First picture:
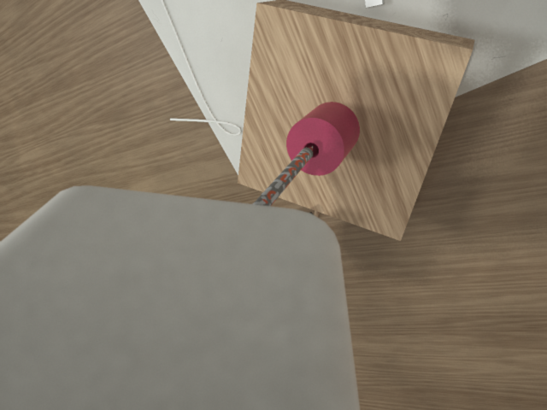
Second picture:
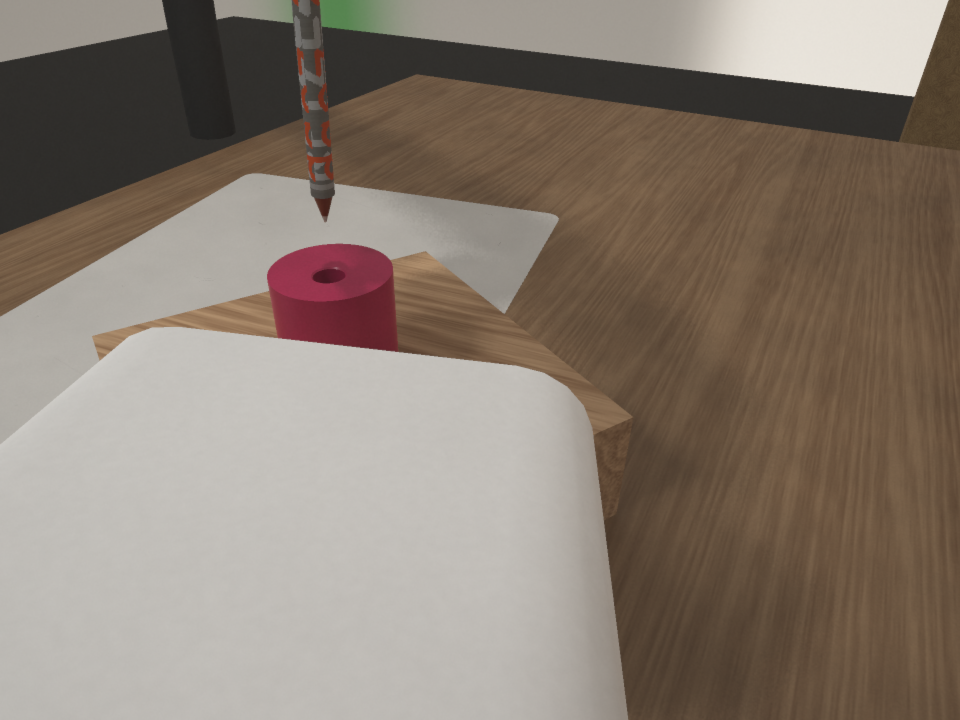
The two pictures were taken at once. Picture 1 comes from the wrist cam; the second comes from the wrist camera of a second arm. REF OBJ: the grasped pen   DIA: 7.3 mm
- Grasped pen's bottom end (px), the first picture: (312, 147)
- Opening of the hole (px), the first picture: (311, 150)
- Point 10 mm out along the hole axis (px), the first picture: (306, 155)
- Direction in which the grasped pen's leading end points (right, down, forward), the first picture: [0.41, -0.49, 0.77]
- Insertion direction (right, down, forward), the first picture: [0.41, -0.44, 0.80]
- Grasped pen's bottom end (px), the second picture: (325, 221)
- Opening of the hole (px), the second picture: (328, 274)
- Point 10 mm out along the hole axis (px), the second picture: (325, 246)
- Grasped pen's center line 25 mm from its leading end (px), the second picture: (318, 144)
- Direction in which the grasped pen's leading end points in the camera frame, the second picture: [-0.05, 0.80, 0.60]
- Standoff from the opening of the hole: 14 mm
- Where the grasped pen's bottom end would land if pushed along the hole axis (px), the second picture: (330, 261)
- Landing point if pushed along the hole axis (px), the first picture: (319, 139)
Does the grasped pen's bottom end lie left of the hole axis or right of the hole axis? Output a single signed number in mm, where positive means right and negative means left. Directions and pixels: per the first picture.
+5
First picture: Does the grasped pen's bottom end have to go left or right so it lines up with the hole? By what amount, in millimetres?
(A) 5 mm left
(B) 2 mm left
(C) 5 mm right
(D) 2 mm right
A
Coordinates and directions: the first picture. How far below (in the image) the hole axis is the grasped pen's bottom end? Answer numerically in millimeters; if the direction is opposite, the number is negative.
-8
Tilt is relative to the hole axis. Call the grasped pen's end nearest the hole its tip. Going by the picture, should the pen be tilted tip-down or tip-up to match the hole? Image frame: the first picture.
tip-down
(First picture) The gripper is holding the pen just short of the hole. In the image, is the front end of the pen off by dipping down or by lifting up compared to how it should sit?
up
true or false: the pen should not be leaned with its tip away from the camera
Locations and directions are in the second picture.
true
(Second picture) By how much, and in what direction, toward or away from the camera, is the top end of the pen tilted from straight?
2.7° toward the camera
